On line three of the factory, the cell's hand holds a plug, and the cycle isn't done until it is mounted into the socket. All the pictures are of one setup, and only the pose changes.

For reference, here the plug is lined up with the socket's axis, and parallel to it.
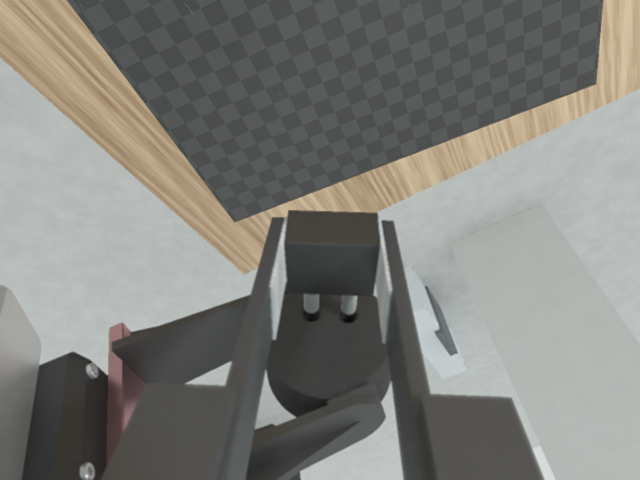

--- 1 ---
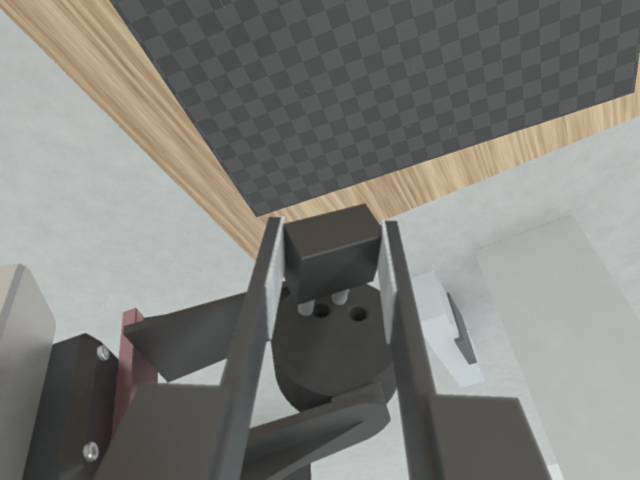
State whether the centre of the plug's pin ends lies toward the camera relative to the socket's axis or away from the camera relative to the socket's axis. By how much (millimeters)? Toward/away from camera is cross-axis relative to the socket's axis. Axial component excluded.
Away, 1.5 mm

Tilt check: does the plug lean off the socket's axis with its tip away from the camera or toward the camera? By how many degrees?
Away, 2.9 deg

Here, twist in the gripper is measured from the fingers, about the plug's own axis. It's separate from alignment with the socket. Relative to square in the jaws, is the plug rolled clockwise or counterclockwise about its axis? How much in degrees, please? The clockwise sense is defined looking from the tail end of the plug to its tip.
Counterclockwise, 25.9 deg

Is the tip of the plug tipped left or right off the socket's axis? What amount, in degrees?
Left, 5.1 deg

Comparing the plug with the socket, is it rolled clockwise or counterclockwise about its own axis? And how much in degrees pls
Counterclockwise, 30.2 deg

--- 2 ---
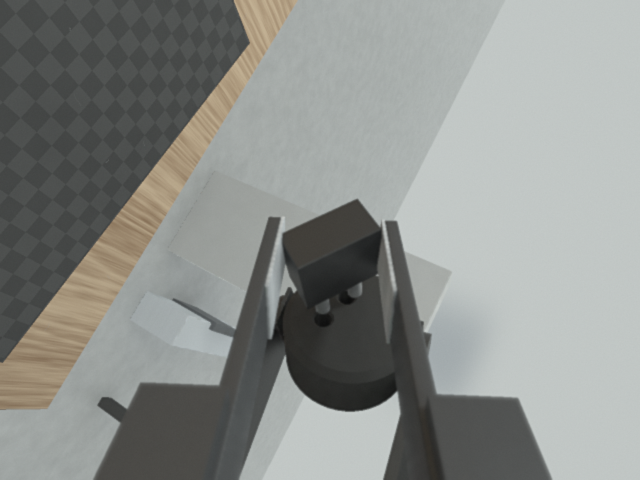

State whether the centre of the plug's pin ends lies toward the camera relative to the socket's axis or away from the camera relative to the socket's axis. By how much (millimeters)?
Away, 1.6 mm

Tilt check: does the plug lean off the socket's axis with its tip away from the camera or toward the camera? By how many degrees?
Away, 7.6 deg

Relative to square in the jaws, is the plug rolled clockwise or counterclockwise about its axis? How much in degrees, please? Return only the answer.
Counterclockwise, 29.3 deg

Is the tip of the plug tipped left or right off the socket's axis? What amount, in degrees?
Right, 5.8 deg

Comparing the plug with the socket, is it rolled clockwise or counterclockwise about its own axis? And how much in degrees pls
Clockwise, 21.9 deg

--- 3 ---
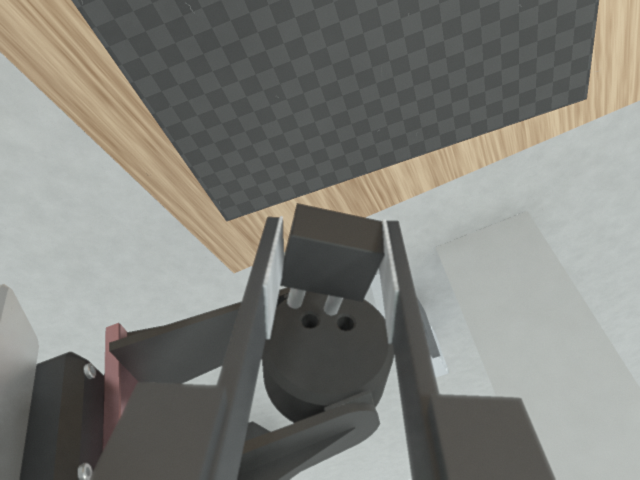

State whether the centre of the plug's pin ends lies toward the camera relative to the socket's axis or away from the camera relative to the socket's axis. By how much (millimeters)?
0.0 mm

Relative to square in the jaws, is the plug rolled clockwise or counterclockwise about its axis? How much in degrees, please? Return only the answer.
Clockwise, 2.0 deg

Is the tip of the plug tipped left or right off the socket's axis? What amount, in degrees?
Left, 9.4 deg

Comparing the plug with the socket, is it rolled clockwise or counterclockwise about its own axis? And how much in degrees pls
Clockwise, 1.8 deg

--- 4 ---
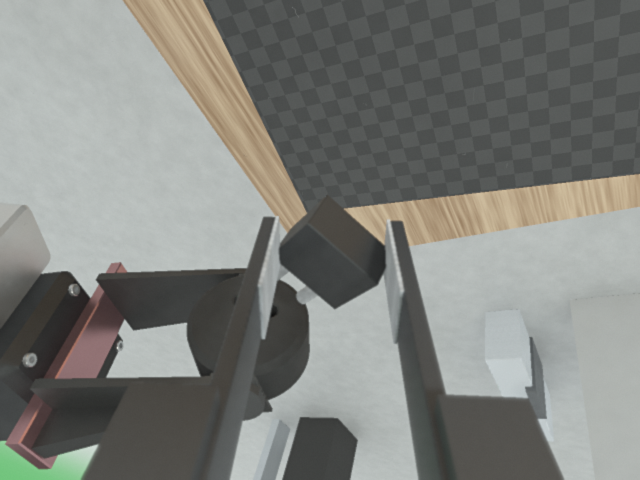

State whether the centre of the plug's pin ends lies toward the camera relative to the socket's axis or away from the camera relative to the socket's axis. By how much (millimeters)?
Toward, 9.0 mm

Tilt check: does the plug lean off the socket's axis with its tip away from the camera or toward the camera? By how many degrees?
Away, 19.9 deg

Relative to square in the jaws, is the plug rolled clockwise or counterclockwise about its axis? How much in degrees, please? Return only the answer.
Clockwise, 26.1 deg

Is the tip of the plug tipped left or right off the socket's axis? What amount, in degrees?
Left, 28.3 deg

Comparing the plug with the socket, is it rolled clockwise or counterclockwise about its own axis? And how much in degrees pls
Clockwise, 0.3 deg

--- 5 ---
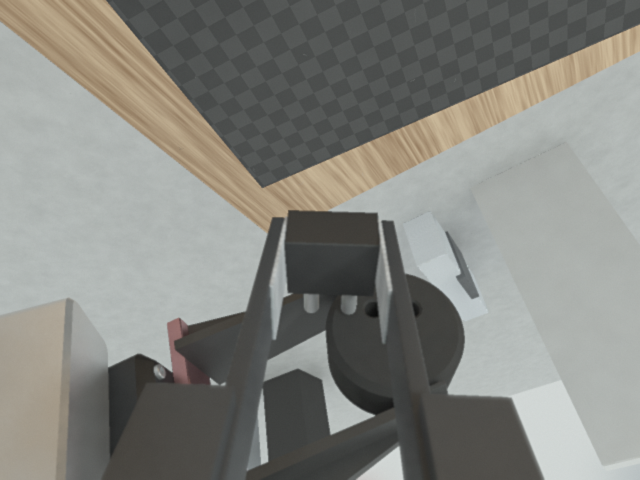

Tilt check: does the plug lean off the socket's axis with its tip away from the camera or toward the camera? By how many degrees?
Toward, 6.8 deg

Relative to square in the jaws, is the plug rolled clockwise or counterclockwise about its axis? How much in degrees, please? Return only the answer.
0.0 deg

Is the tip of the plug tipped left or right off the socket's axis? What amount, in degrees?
Left, 2.5 deg

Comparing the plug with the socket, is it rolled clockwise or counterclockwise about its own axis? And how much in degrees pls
Clockwise, 0.5 deg
